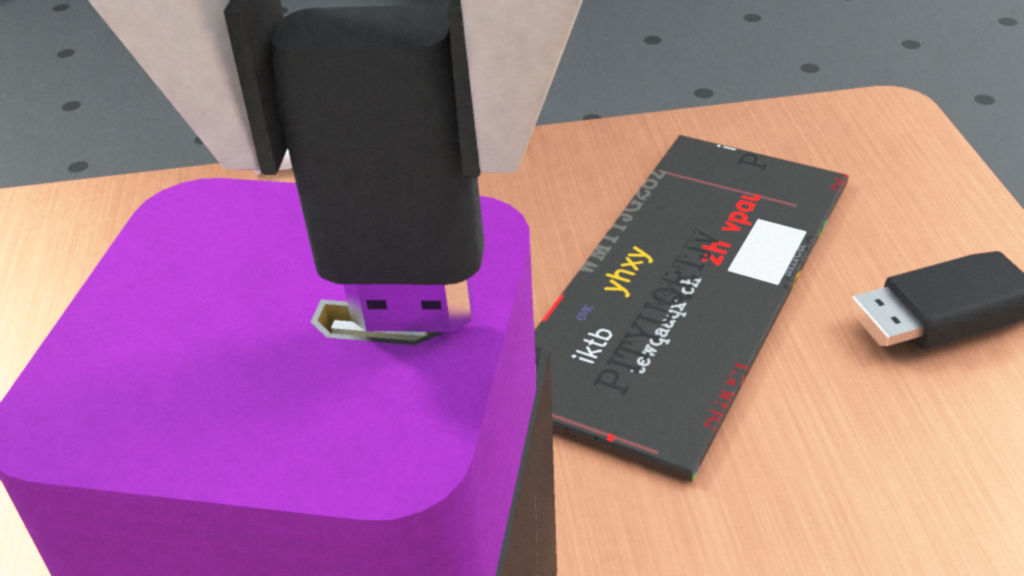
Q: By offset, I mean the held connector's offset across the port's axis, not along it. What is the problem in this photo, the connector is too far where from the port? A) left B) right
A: B

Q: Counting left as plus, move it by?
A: 3.9 mm

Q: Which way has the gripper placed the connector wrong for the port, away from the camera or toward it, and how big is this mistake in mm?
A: Toward the camera, 2.1 mm.

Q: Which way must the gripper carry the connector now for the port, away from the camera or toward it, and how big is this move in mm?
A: Away from the camera, 2.1 mm.

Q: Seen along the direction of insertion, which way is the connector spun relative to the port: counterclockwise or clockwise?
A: It's spun counterclockwise.

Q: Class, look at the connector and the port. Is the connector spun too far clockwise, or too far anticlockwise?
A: anticlockwise
